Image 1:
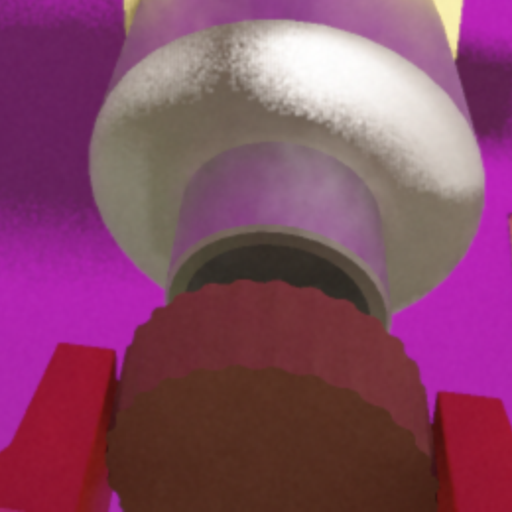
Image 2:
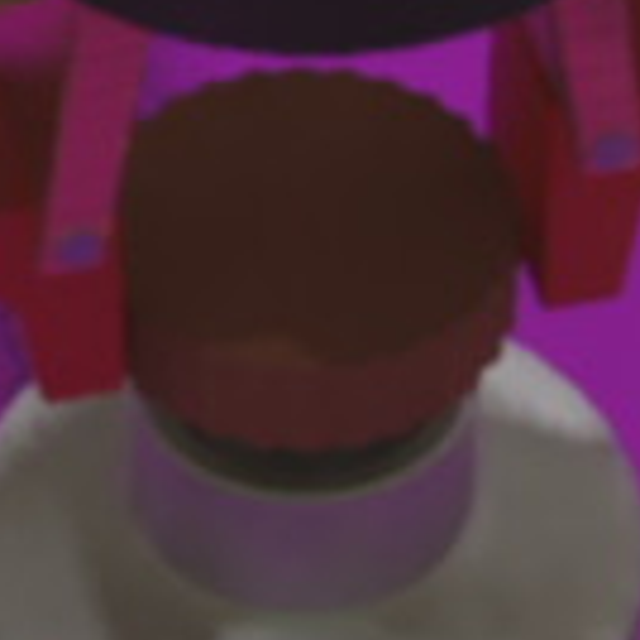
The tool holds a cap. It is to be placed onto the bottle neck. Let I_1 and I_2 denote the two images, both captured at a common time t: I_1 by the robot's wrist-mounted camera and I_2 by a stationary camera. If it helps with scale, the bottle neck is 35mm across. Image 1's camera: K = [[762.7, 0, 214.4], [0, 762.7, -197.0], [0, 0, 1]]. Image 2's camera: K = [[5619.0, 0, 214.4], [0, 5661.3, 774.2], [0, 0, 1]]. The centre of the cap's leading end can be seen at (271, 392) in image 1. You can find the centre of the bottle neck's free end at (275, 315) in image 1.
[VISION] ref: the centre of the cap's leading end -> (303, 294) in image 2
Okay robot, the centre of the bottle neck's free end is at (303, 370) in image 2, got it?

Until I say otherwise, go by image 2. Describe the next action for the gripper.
It's lined up and straight, so push it straight on.
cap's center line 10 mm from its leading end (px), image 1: (267, 474)
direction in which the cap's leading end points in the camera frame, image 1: [0.12, -0.33, 0.94]
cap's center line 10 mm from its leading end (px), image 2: (304, 221)
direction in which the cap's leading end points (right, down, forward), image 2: [0.01, 0.64, 0.76]
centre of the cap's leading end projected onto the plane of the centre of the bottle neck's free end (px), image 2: (302, 373)
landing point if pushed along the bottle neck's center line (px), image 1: (274, 316)
